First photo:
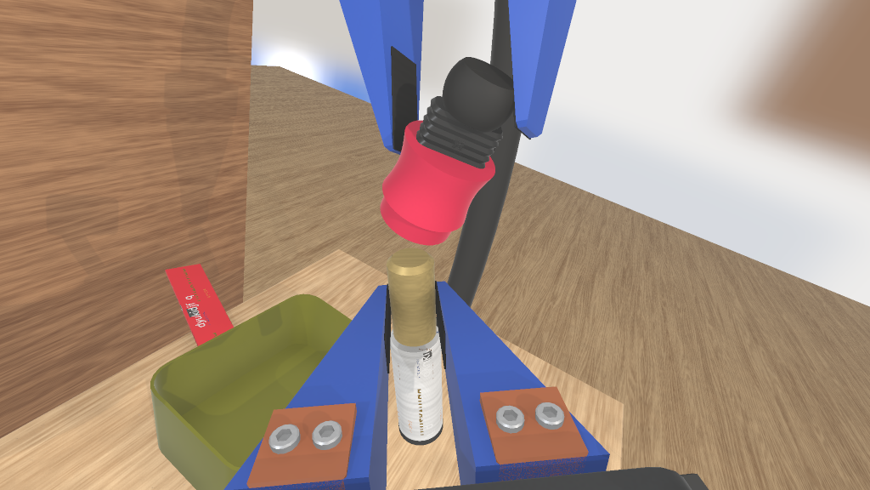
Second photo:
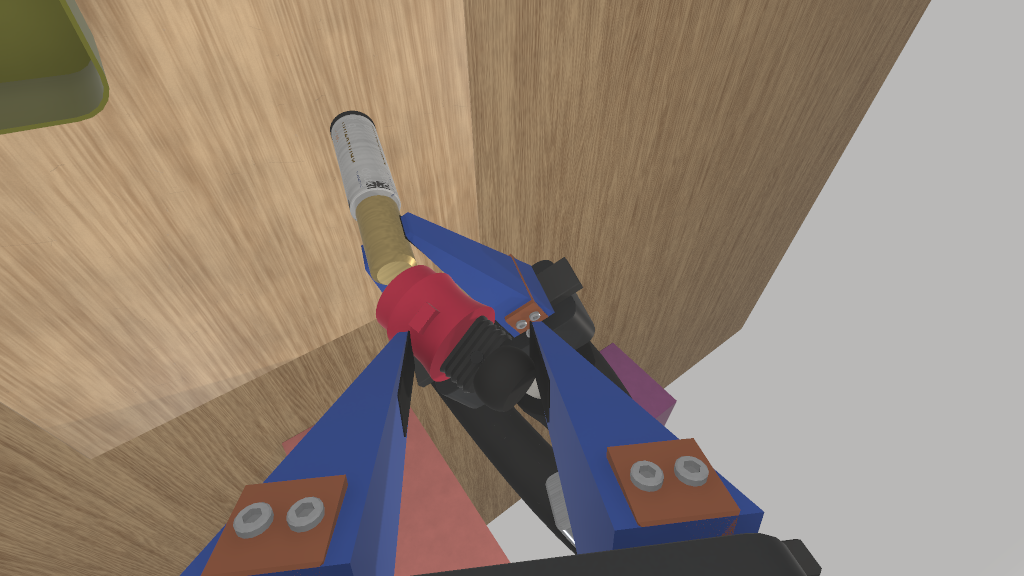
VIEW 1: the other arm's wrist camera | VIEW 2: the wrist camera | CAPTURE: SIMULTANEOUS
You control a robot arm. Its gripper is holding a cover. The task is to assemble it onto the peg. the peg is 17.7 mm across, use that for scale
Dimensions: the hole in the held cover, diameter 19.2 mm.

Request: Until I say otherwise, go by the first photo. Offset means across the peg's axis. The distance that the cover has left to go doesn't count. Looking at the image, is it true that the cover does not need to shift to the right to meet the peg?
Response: Yes

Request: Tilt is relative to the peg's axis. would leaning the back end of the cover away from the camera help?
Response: yes

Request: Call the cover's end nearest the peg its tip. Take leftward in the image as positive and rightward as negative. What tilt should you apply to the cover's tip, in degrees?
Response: -24°

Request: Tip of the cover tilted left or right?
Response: Left

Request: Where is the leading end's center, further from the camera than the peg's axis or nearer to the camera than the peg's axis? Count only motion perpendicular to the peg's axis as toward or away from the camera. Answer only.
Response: further

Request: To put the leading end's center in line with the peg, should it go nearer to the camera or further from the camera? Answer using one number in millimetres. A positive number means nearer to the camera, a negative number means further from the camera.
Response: +2.7
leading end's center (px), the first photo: (415, 218)
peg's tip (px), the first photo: (410, 257)
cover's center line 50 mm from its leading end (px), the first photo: (483, 87)
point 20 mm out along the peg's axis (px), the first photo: (406, 207)
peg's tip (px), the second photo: (395, 273)
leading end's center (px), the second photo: (405, 296)
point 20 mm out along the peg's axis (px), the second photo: (407, 315)
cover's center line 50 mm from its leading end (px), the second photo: (510, 382)
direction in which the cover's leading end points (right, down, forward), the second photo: [-0.75, -0.54, 0.37]
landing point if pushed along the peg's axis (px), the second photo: (396, 266)
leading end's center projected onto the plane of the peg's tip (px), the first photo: (417, 253)
